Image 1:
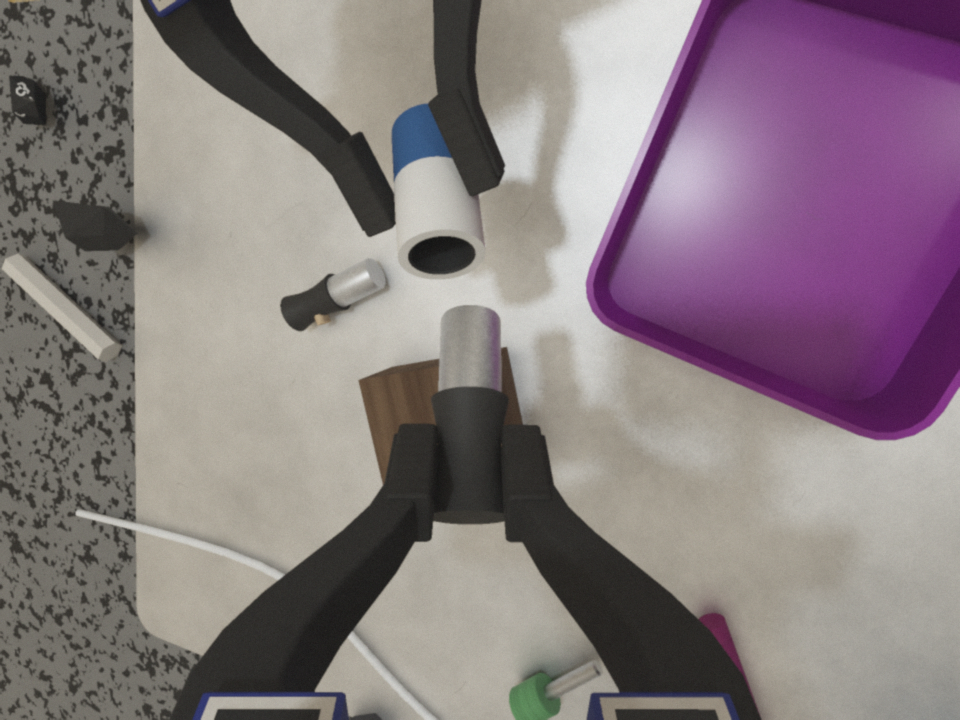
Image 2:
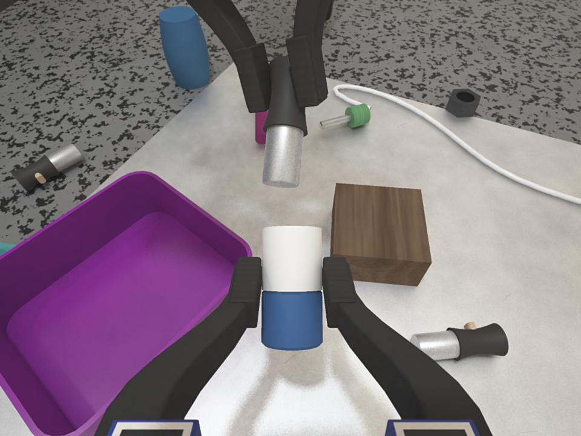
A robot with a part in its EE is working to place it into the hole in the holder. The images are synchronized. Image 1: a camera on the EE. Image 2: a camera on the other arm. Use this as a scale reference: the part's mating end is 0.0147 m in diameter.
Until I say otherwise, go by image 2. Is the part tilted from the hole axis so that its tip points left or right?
Left
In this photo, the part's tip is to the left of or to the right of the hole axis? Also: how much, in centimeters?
0.5 cm left
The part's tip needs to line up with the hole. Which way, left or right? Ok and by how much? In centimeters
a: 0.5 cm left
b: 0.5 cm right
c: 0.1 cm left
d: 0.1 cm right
b
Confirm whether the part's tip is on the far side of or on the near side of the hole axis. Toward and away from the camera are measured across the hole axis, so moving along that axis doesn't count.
Far side
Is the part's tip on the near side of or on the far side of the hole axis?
Far side
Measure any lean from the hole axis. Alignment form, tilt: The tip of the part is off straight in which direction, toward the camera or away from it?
The tip is off straight by 3° away from the camera.
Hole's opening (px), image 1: (441, 256)
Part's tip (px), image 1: (470, 318)
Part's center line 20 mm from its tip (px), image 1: (470, 395)
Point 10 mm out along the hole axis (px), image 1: (444, 290)
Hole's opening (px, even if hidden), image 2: (291, 228)
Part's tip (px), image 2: (280, 184)
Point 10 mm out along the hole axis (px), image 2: (291, 202)
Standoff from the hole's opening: 1.8 cm
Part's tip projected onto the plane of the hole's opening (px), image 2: (280, 229)
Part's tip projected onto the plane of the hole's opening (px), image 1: (464, 257)
